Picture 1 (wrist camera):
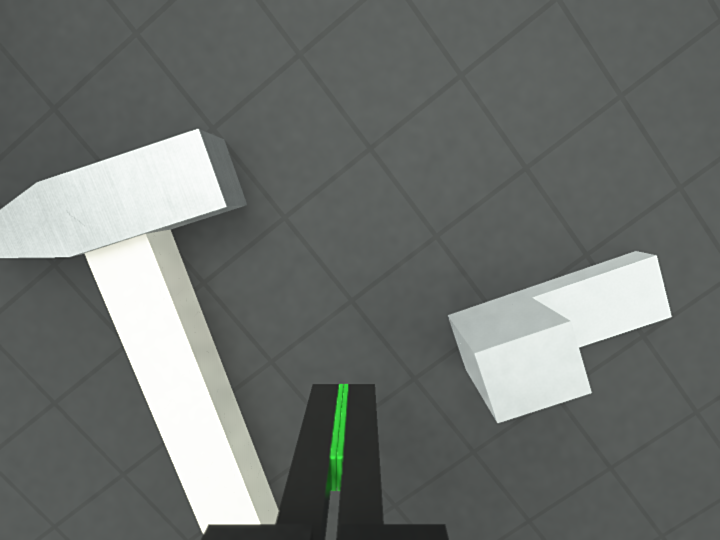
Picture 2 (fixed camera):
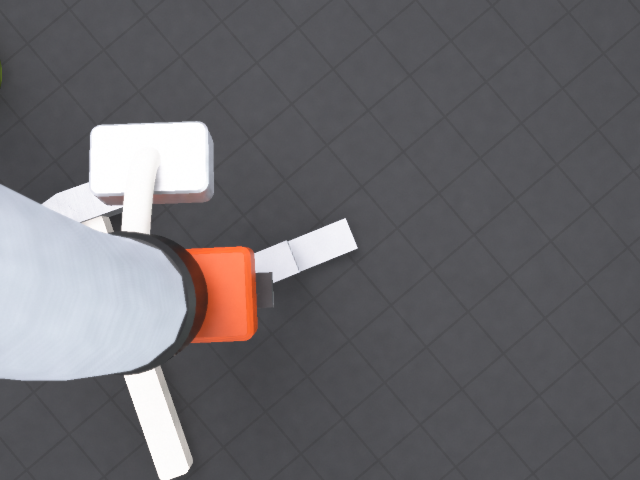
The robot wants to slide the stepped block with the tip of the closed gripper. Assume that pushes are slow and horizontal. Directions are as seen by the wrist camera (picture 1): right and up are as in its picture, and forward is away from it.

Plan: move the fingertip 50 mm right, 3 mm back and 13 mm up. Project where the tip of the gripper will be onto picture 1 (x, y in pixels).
(487, 361)

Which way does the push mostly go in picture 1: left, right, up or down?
right

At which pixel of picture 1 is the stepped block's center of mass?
(537, 334)

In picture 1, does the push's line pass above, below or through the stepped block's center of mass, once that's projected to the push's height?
Through it

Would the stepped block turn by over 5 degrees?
No
